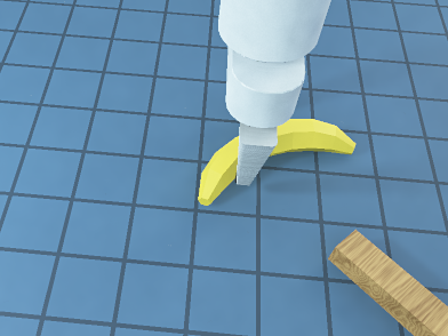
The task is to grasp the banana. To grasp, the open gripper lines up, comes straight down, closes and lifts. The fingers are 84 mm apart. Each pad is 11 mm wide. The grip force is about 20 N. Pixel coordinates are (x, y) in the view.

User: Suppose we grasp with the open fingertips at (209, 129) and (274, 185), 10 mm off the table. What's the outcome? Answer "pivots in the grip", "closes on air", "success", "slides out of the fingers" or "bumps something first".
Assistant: success
